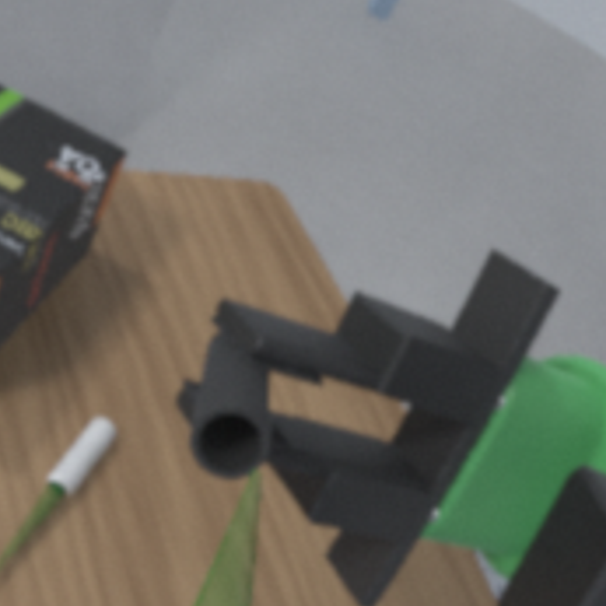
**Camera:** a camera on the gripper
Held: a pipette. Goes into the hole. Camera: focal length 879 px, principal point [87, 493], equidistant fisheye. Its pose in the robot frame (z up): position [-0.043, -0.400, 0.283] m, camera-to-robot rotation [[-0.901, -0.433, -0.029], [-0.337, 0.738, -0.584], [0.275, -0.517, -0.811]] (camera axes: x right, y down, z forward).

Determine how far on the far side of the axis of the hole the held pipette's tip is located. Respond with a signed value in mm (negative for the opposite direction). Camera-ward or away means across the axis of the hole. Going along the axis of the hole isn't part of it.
-1.3
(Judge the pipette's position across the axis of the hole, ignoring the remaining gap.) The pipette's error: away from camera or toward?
Toward the camera.
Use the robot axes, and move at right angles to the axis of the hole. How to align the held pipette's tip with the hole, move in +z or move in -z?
-z
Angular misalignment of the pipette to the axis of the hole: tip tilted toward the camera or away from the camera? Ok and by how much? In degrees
0°
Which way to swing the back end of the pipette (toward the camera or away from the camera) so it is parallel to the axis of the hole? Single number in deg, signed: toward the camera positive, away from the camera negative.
0
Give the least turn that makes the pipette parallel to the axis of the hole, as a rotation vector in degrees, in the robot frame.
[2, -2, 4]
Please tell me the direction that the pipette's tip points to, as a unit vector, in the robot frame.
[-0.08, -0.91, -0.40]
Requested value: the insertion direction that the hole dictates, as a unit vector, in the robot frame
[0.00, -0.90, -0.44]
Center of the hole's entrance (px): [230, 443]
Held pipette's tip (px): [257, 474]
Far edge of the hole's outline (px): [228, 472]
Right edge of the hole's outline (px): [262, 444]
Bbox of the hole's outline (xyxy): [197, 412, 262, 472]
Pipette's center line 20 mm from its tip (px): [242, 531]
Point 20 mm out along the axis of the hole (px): [225, 491]
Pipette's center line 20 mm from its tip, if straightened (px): [255, 532]
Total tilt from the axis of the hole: 5°
